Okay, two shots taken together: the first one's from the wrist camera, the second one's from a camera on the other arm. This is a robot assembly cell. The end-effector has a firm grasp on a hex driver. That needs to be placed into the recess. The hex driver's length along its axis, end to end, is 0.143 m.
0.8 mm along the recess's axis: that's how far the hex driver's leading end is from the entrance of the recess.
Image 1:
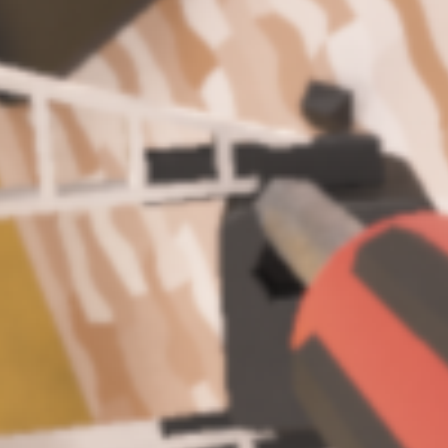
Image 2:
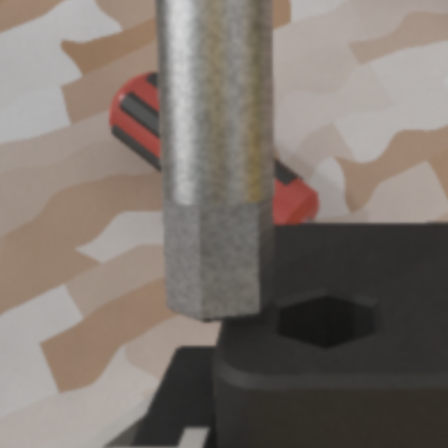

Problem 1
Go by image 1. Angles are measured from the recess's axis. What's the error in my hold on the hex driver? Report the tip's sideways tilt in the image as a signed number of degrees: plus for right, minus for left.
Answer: -10°
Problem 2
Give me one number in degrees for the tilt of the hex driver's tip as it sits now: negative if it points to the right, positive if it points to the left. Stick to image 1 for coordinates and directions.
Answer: +10°
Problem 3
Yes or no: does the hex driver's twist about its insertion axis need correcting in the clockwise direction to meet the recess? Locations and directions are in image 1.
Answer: No
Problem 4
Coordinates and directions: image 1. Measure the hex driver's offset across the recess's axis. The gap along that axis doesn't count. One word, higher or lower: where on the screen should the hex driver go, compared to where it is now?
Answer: lower
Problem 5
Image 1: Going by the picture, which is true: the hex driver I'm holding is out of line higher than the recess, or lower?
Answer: higher
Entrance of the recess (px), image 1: [289, 270]
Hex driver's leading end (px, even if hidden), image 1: [286, 208]
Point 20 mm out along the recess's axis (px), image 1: [290, 304]
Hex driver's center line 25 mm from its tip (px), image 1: [322, 242]
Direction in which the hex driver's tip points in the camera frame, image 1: [-0.34, -0.15, 0.93]
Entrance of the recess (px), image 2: [326, 315]
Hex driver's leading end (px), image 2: [221, 307]
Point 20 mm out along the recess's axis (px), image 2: [323, 90]
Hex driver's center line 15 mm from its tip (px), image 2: [217, 136]
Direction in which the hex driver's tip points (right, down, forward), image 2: [0.00, 0.99, 0.16]
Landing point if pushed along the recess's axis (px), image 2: [222, 315]
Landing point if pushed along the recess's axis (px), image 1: [286, 207]
